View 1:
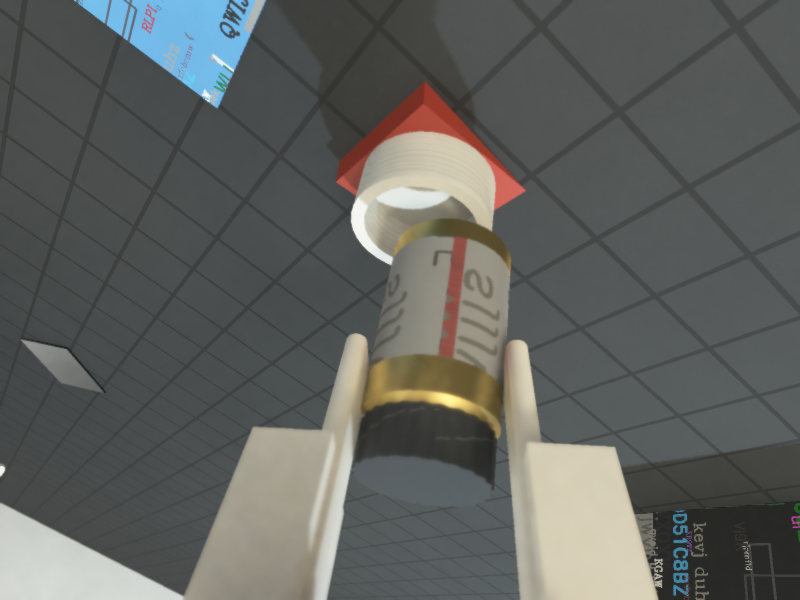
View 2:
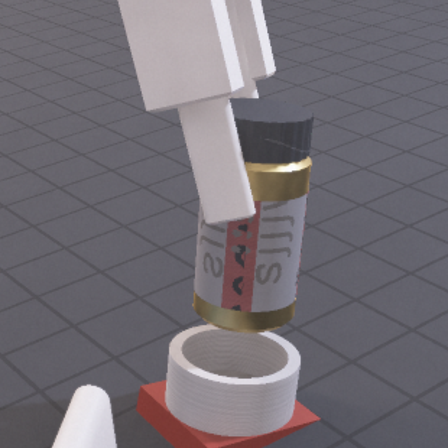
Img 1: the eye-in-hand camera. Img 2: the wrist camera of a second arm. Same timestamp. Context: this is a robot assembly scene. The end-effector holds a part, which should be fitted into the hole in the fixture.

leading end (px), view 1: (452, 254)
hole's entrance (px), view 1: (420, 229)
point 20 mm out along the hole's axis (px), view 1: (410, 282)
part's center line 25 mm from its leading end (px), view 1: (442, 326)
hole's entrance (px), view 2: (235, 352)
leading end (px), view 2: (243, 313)
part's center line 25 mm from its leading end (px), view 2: (249, 241)
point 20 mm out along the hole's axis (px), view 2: (241, 295)
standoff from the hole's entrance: 9.0 mm
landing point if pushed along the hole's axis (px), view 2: (240, 338)
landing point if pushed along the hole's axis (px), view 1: (455, 230)

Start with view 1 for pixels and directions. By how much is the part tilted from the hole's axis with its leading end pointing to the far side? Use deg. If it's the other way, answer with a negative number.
1

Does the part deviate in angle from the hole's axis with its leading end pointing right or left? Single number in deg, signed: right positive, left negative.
0

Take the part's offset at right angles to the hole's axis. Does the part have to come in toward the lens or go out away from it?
out

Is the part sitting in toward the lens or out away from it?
in

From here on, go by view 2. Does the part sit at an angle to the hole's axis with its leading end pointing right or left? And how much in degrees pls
1° right
